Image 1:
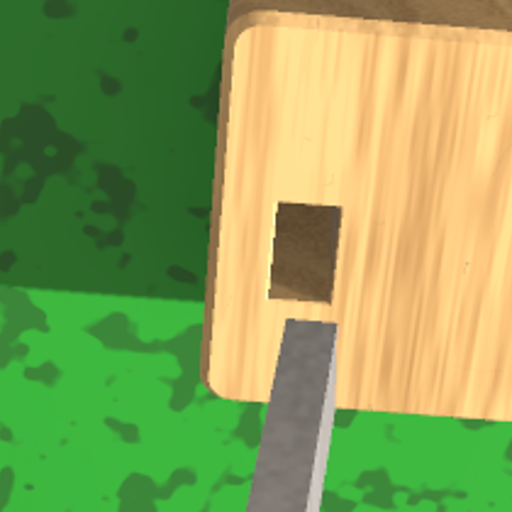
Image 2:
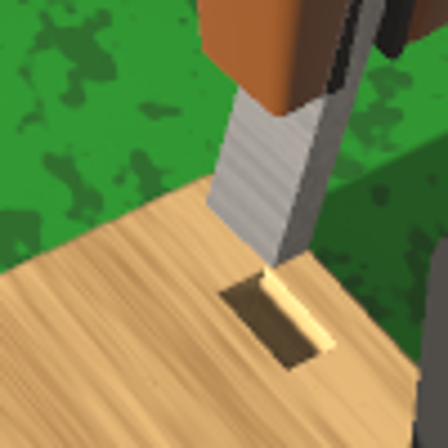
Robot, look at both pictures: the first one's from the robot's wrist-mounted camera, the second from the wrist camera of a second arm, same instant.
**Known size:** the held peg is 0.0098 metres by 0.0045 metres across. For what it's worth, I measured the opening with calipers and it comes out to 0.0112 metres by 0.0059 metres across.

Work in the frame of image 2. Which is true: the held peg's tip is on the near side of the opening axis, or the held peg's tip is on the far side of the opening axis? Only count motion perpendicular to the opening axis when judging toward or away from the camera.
Far side
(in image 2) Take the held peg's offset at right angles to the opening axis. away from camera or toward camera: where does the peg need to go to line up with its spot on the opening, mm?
toward camera, 1.8 mm
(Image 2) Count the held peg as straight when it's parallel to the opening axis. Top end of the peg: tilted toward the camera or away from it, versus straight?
Away
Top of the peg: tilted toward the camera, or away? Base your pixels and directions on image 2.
Away
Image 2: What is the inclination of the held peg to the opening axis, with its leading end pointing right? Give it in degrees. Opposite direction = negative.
-4
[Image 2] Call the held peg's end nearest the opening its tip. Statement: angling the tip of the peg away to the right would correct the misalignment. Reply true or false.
true
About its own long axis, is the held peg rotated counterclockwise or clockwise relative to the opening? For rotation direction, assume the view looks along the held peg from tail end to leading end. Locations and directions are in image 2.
Counterclockwise
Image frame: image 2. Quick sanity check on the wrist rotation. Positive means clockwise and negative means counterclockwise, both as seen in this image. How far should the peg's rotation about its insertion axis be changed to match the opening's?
4°
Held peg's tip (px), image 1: (311, 364)
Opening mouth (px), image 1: (303, 254)
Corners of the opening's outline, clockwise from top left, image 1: (277, 202), (340, 208), (329, 304), (267, 299)
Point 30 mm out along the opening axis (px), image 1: (295, 496)
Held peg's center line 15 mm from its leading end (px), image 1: (288, 489)
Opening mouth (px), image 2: (276, 318)
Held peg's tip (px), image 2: (255, 228)
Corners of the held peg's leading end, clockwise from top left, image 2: (205, 204), (239, 187), (306, 251), (272, 269)
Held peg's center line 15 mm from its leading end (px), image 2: (288, 118)
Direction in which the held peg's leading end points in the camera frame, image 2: [-0.12, 0.75, 0.65]
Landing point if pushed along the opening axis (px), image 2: (242, 296)
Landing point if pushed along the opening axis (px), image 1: (312, 288)
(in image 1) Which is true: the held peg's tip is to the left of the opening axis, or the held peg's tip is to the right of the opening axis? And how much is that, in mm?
Right, 0.9 mm
